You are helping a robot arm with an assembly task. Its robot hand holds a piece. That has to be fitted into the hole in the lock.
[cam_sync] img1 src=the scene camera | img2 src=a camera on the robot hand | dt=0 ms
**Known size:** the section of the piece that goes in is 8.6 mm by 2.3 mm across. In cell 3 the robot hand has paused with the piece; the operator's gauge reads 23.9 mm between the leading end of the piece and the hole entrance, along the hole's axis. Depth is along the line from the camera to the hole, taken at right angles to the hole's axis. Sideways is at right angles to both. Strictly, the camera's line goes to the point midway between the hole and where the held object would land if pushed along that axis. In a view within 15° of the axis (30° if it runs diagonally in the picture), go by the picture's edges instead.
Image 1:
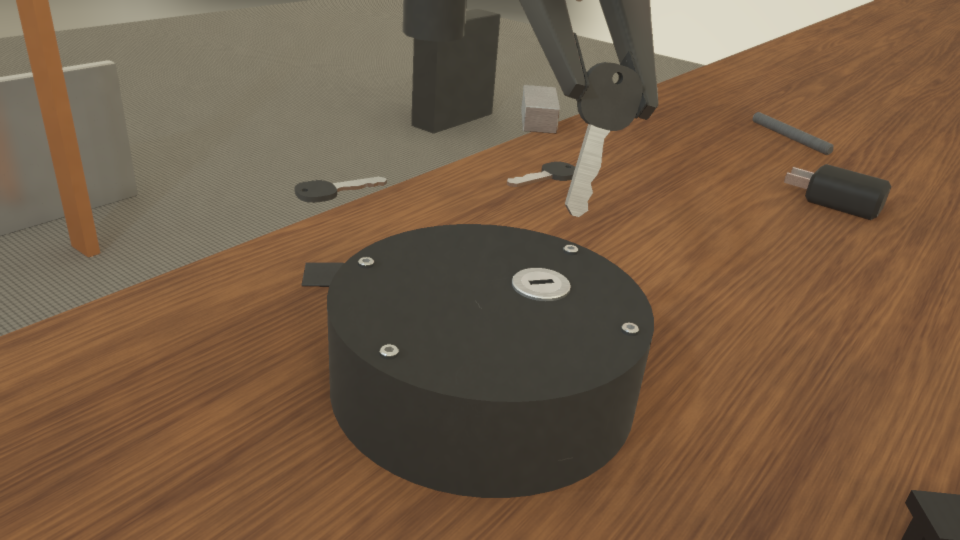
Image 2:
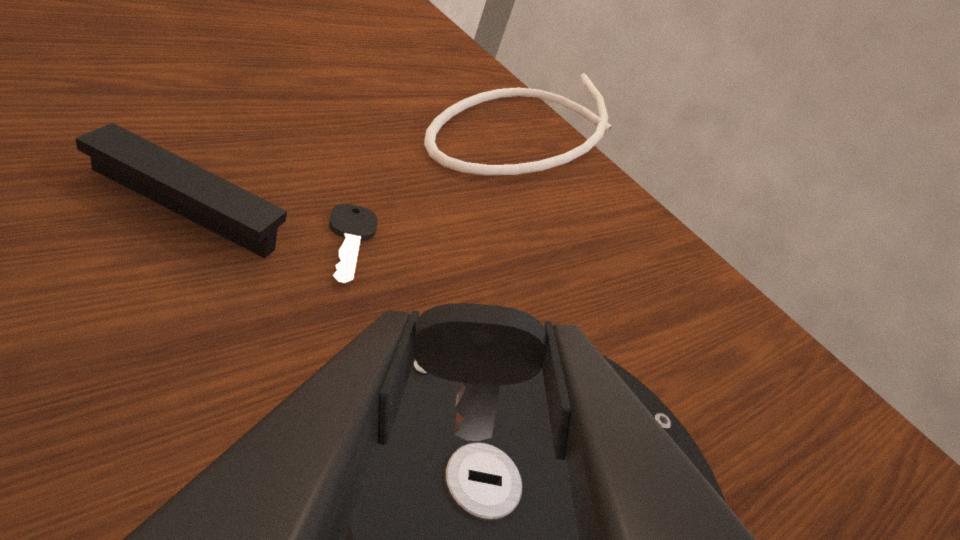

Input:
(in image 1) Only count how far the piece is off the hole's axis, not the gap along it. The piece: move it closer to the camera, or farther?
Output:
Closer
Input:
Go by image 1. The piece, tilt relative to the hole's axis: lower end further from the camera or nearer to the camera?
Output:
Nearer
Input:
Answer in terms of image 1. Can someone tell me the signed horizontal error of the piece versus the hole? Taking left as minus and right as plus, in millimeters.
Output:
+8.2 mm
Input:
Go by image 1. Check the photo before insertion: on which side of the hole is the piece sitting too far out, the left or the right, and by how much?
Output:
The right, 8.2 mm
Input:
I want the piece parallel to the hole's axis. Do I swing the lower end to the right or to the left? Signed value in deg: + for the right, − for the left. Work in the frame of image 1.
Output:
8
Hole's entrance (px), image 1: (541, 281)
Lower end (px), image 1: (574, 215)
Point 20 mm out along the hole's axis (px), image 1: (548, 232)
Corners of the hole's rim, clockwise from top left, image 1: (527, 280), (552, 278), (554, 283), (530, 284)
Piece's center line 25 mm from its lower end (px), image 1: (595, 146)
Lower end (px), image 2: (472, 435)
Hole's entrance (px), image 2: (485, 478)
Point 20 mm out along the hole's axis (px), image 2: (511, 437)
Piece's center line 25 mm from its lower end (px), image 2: (476, 389)
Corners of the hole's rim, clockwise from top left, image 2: (468, 469), (501, 476), (501, 486), (468, 480)
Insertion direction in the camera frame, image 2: [-0.31, 0.72, 0.62]
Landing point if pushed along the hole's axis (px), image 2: (443, 486)
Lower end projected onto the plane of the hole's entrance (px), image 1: (565, 273)
